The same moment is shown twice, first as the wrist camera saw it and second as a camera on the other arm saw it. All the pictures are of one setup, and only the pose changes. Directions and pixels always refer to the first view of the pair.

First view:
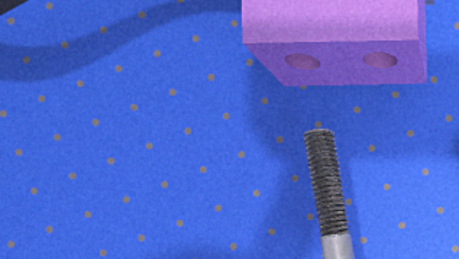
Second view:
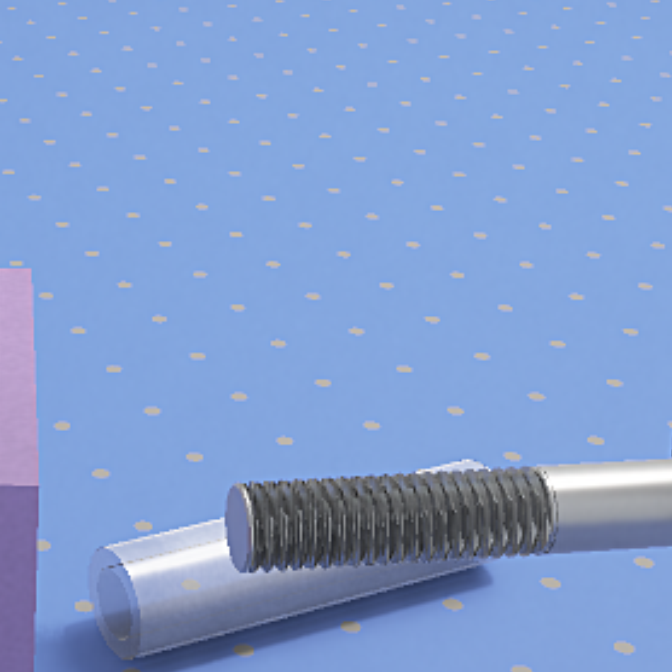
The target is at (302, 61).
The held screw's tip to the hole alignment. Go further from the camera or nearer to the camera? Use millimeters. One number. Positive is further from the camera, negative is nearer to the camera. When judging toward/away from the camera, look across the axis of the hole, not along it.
-1
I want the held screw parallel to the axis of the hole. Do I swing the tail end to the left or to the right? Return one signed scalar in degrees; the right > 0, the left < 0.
-8

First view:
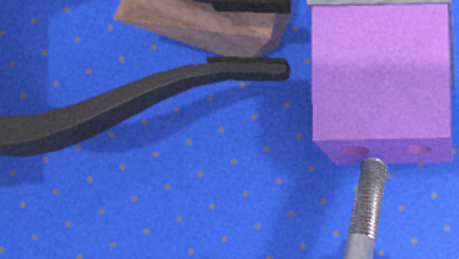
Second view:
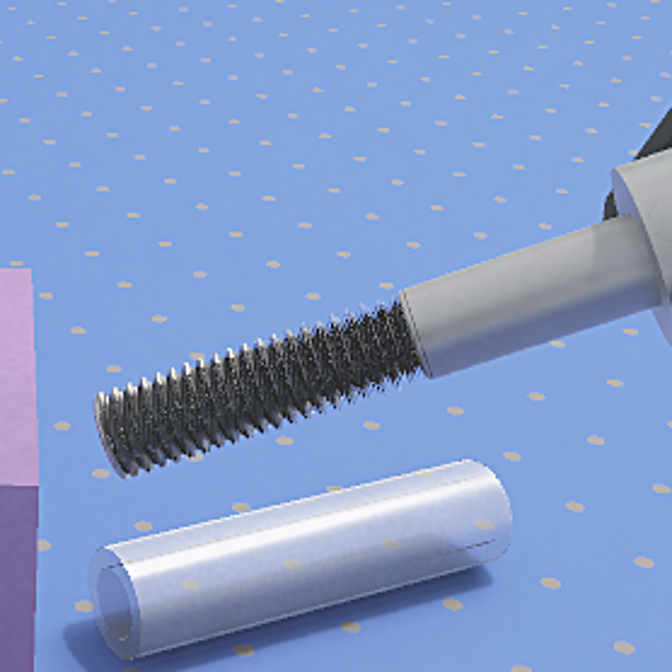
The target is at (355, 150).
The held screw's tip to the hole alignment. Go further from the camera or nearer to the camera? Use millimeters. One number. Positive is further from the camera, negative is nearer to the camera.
6
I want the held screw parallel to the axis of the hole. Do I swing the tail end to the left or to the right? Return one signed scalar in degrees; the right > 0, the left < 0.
9
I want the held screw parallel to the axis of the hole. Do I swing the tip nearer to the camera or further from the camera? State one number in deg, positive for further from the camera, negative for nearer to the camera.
-23

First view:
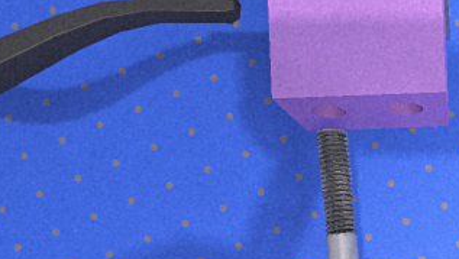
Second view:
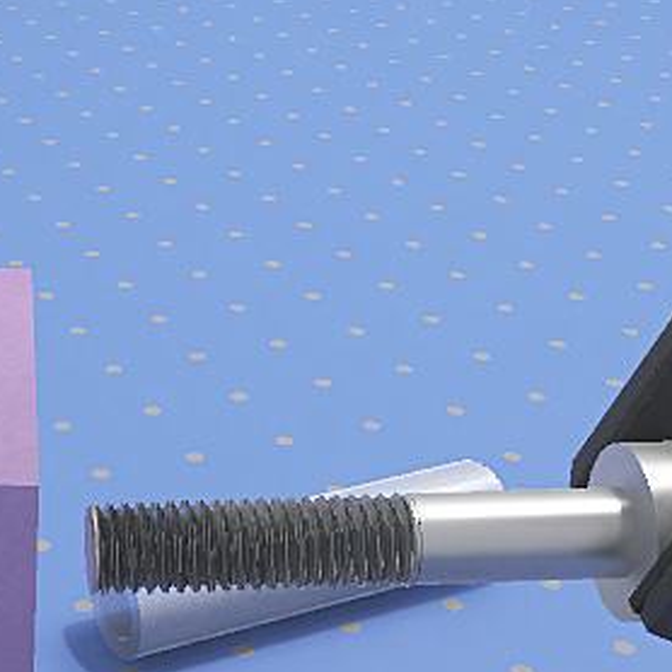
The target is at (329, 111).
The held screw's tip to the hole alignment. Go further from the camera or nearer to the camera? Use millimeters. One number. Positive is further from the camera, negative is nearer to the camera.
-2
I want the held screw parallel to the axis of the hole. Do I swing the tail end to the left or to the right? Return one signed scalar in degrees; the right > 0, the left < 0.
-3
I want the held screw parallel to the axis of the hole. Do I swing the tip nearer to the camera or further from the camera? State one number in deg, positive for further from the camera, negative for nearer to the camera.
-2

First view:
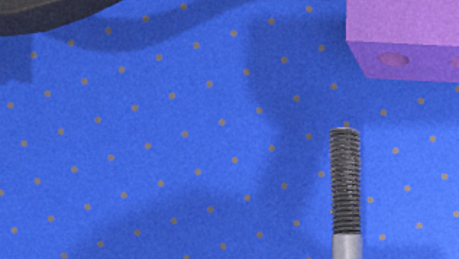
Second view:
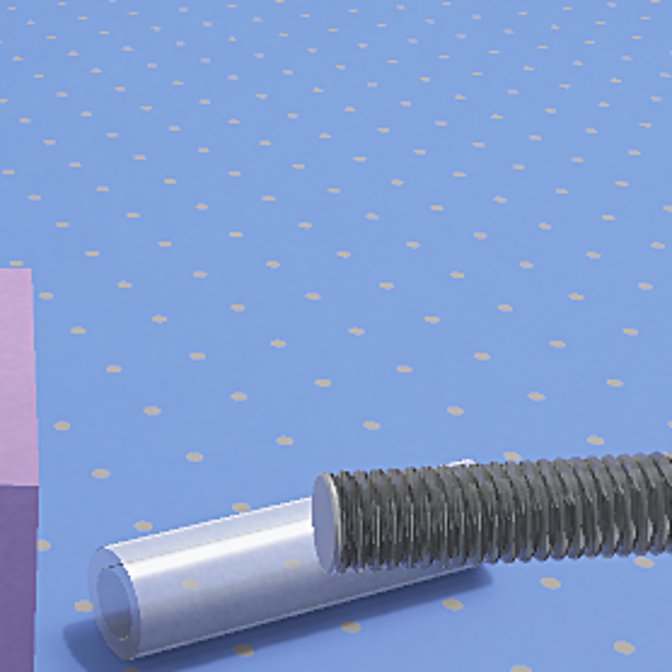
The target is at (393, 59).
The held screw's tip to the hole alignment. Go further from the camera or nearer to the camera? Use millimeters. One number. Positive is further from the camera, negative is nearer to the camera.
4
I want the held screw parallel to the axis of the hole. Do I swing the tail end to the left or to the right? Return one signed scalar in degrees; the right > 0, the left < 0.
-3
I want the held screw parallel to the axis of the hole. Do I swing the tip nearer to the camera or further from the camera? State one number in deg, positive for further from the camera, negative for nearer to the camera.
-3
